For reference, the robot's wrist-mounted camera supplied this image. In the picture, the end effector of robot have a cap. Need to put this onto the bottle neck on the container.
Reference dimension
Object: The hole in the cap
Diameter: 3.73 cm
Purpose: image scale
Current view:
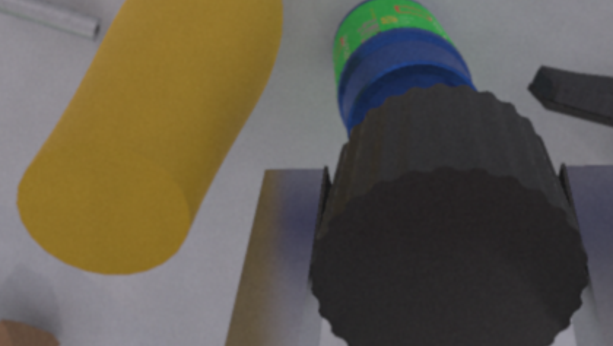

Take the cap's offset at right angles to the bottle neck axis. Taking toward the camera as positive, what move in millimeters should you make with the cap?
-2.8 mm
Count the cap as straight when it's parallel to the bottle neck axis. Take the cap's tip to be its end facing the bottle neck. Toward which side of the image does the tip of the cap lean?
Right
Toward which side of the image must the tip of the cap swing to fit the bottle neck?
Left
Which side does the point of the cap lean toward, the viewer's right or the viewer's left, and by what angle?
The viewer's right, 9.0°
